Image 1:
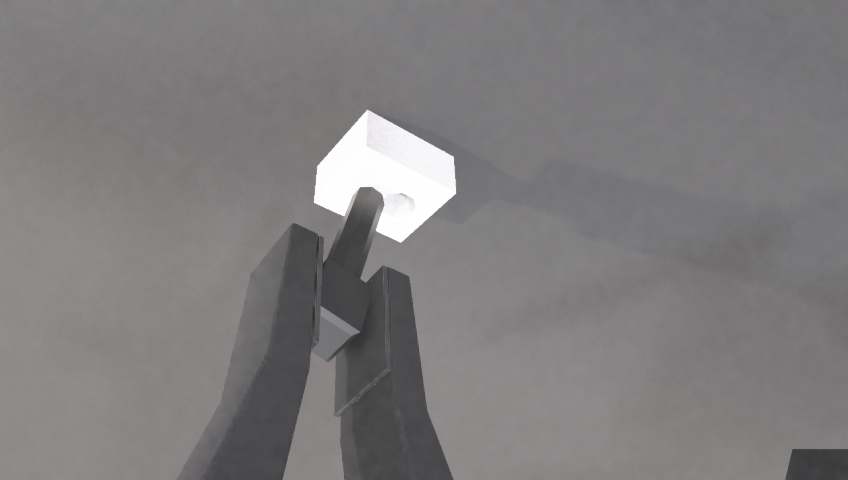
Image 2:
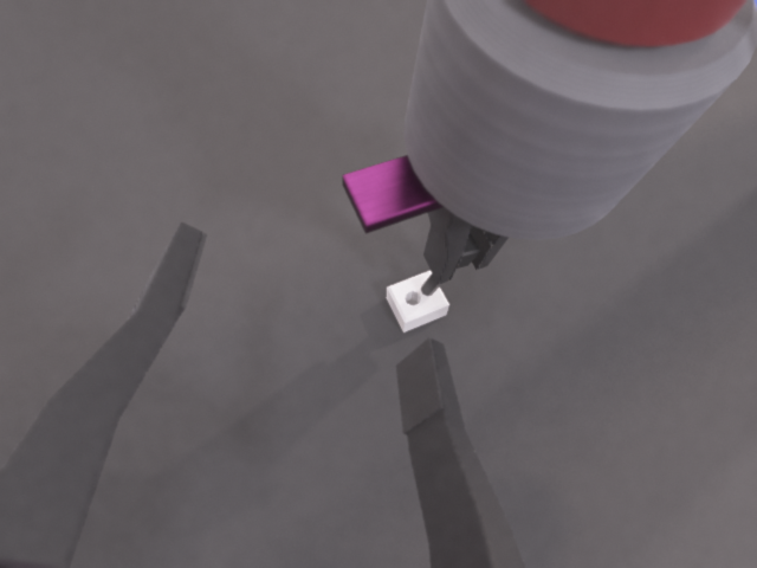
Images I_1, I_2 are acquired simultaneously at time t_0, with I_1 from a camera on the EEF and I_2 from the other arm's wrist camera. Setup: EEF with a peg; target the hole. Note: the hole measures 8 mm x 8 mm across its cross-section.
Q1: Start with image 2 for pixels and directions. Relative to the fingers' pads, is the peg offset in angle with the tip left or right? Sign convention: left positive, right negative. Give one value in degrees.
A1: 14
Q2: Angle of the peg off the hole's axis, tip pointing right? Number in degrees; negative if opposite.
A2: -17
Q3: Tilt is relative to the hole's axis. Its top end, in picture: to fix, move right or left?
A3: left
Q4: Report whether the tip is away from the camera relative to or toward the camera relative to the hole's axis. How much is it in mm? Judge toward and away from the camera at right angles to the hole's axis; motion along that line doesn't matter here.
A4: Away, 4.7 mm
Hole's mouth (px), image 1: [397, 206]
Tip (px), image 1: [368, 199]
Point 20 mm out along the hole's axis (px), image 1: [397, 274]
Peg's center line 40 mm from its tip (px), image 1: [326, 315]
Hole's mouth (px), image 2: [412, 298]
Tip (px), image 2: [426, 290]
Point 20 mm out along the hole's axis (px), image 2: [415, 279]
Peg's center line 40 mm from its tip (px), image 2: [461, 249]
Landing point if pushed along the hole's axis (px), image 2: [426, 292]
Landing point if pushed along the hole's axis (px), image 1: [368, 193]
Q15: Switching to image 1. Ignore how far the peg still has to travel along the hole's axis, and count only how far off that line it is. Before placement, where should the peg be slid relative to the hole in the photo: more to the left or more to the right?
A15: It should be slid more to the right.
